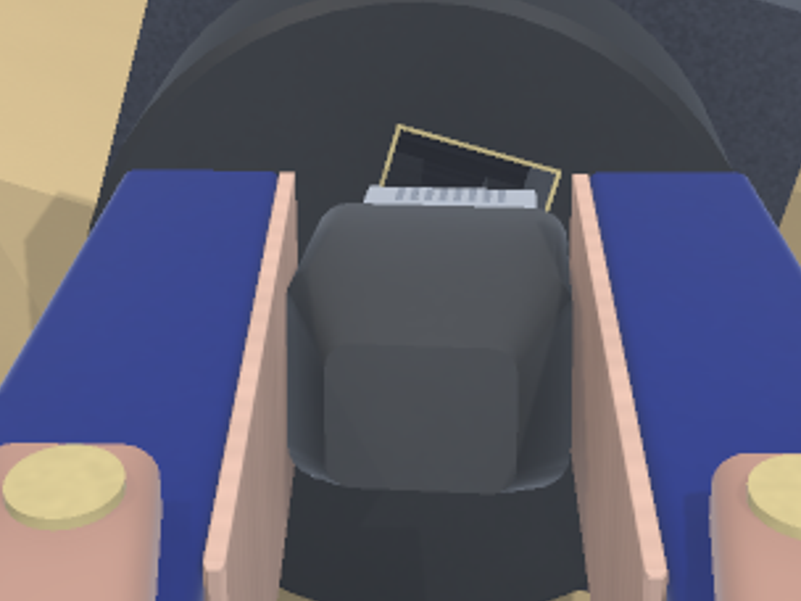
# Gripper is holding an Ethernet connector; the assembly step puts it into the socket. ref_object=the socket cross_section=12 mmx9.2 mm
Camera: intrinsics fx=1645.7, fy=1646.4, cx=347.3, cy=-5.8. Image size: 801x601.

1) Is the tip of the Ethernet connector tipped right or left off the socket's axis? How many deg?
1.9° right
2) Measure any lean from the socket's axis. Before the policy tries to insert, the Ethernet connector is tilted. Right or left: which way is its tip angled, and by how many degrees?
Right, 1.9 degrees
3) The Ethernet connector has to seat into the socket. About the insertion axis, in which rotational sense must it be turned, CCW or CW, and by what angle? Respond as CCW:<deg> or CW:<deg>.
CW:16.0
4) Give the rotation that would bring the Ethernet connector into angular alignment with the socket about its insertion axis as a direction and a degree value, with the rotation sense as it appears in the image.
clockwise 16.0 deg
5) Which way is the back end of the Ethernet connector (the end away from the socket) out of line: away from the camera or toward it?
Toward it
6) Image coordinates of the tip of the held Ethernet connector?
(452, 233)
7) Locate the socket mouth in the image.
(465, 193)
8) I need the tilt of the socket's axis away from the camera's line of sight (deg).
20.7
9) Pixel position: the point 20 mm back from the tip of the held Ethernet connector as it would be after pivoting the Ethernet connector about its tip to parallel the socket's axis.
(446, 362)
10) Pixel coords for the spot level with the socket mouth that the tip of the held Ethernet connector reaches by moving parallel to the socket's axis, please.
(453, 197)
